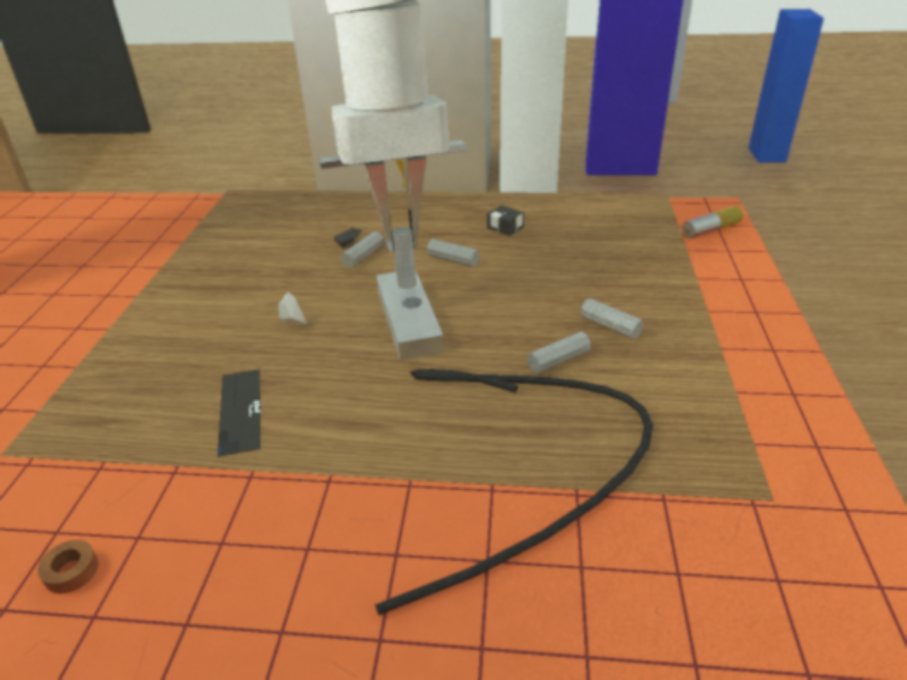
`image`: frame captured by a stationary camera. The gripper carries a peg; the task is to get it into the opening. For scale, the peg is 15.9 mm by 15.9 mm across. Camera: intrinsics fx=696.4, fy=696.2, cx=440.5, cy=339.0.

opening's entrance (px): (412, 302)
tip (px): (407, 284)
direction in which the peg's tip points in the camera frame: [0.07, 0.84, 0.53]
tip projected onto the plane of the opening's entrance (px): (407, 292)

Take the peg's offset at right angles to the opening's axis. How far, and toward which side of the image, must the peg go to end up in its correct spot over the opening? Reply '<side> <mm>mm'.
right 3mm

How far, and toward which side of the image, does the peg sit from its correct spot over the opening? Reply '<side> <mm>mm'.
left 3mm

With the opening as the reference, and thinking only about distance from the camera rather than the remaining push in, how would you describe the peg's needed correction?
Closer to the camera

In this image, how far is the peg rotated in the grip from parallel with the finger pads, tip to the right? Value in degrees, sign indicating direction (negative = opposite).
1
